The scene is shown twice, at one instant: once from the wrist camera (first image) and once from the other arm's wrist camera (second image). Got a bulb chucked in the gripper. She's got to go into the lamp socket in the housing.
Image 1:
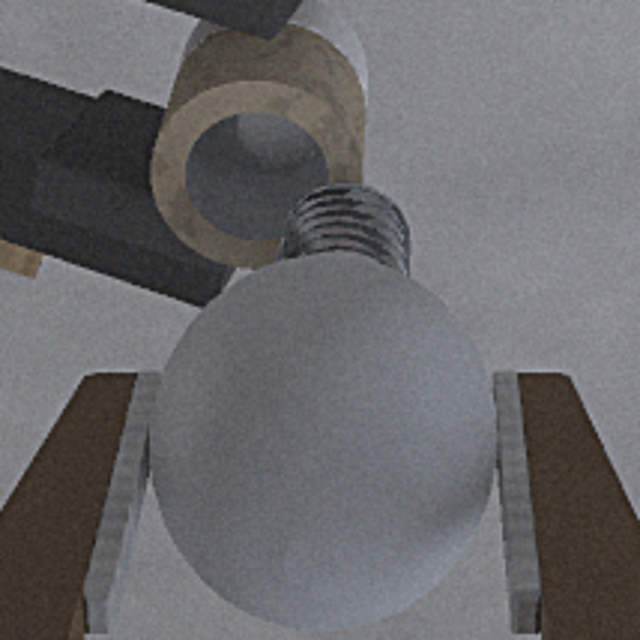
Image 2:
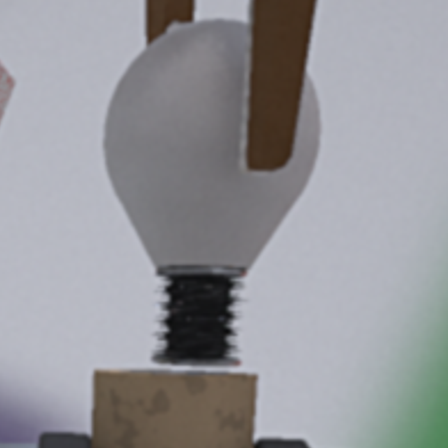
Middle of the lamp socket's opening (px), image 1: x=256, y=177
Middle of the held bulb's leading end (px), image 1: x=346, y=235
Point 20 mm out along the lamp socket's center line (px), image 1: x=238, y=286
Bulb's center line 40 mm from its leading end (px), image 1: x=317, y=501
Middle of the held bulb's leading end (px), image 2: x=195, y=364
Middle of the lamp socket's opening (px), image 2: x=174, y=372
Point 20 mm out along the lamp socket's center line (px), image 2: x=182, y=222
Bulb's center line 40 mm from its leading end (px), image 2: x=213, y=77
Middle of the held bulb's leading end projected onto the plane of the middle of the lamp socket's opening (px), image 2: x=195, y=370
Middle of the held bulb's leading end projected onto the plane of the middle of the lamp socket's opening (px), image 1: x=347, y=230

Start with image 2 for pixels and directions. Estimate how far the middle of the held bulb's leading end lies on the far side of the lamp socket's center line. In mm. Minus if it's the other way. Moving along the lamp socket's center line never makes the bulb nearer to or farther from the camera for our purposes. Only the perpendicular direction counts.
+11

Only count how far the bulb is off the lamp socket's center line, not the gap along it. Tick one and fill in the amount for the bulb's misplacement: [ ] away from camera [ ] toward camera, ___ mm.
Away from camera, 11 mm

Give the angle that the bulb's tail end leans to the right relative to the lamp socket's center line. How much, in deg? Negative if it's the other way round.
+1

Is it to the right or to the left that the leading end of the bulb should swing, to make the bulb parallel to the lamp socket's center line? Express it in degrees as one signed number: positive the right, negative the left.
+1

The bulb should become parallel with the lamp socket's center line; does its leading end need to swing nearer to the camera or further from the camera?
Nearer
